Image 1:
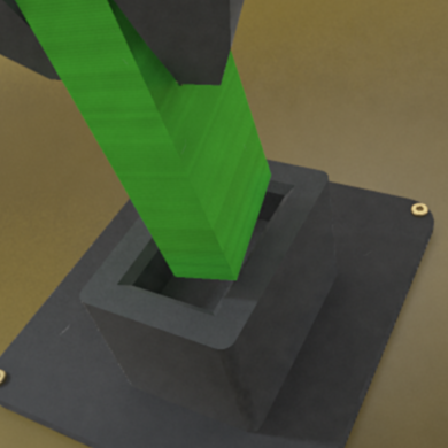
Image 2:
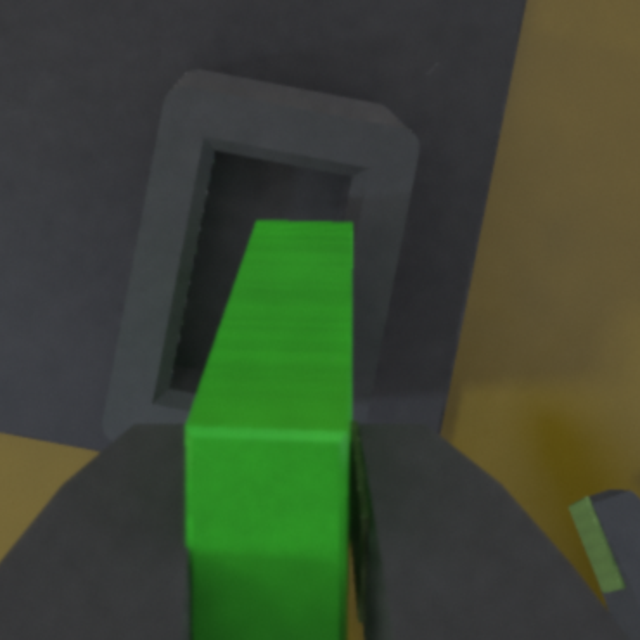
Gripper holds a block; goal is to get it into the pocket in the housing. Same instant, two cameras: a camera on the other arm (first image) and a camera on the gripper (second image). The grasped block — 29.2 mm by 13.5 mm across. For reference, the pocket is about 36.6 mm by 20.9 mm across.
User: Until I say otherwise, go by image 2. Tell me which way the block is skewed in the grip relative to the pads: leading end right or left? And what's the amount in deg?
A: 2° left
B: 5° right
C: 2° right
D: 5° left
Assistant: B

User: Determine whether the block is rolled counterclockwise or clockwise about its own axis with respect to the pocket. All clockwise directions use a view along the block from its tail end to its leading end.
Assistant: counterclockwise

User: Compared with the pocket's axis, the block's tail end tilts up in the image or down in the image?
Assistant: down

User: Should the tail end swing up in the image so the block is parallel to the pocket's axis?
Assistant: yes

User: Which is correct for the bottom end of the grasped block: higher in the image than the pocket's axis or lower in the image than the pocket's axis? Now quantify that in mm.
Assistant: lower, 3 mm

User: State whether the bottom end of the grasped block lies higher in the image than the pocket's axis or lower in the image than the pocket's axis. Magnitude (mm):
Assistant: lower, 3 mm

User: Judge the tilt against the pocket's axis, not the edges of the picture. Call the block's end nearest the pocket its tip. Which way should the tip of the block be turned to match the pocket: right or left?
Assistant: Left

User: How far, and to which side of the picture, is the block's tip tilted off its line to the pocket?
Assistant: 5° to the right
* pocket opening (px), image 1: [210, 232]
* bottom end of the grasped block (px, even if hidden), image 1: [226, 225]
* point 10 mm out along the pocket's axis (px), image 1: [200, 201]
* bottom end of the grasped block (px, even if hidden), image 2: [304, 320]
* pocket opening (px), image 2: [260, 286]
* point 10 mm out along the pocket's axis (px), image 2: [260, 304]
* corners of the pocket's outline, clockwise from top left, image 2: [214, 152], [353, 178], [306, 419], [167, 393]
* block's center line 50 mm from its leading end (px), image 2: [280, 491]
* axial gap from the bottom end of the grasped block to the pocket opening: 7 mm
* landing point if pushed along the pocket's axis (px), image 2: [302, 308]
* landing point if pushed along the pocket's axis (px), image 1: [231, 245]

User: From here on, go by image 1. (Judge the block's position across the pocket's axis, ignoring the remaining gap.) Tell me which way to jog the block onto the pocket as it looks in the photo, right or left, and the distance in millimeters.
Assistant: Left, 4 millimeters
